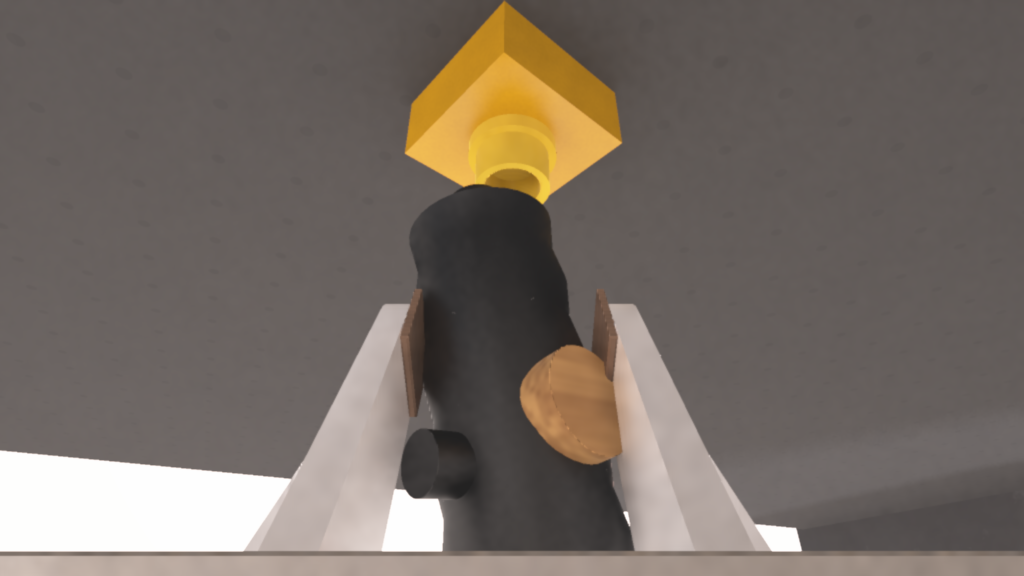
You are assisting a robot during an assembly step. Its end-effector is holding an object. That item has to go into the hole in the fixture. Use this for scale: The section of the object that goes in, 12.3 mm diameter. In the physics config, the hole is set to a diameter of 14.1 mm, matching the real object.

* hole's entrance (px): (512, 190)
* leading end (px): (475, 202)
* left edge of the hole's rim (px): (484, 189)
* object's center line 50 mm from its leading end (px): (513, 418)
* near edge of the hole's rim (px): (513, 170)
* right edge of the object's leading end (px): (501, 199)
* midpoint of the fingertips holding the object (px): (509, 327)
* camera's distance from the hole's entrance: 14.2 cm
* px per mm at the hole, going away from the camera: 2.7
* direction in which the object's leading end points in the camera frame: [-0.17, -0.84, 0.52]
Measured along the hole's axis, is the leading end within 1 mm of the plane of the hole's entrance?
no
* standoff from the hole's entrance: 12.4 mm
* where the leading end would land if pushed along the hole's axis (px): (476, 161)
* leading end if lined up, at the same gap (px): (512, 229)
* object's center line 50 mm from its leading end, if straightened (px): (465, 422)
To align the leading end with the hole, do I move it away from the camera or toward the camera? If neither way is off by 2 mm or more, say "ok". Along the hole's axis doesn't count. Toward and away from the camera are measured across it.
away
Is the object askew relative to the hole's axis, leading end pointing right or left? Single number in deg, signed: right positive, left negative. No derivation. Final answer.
-10
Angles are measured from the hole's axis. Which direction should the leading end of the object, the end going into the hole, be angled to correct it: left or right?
right
